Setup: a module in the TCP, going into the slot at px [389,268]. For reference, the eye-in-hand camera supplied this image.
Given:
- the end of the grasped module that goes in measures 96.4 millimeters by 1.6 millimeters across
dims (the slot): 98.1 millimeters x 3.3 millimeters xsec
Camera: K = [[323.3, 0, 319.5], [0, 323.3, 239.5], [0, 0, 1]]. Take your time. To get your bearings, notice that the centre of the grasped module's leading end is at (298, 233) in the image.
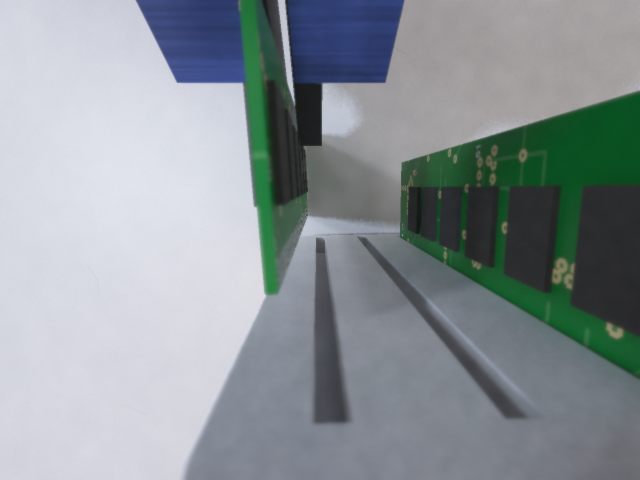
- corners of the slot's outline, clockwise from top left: (356, 236), (365, 236), (539, 410), (499, 411)
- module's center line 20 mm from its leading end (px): (293, 154)
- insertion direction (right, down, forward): [0.02, 0.99, 0.16]
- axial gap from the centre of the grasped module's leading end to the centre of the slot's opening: 6.8 mm
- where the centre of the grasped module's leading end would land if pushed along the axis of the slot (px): (299, 258)
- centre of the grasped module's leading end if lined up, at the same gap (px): (390, 238)
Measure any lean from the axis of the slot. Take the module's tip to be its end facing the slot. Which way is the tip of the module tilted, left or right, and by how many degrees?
Right, 2 degrees
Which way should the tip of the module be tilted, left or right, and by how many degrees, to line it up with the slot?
Left, 2 degrees
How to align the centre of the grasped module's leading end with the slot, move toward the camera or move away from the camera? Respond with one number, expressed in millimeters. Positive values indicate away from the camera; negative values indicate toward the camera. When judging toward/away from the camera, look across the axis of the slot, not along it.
-10.3
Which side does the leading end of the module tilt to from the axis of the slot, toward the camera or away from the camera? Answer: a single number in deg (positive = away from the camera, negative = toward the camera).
1
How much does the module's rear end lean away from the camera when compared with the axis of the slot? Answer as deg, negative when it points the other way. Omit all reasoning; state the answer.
-1
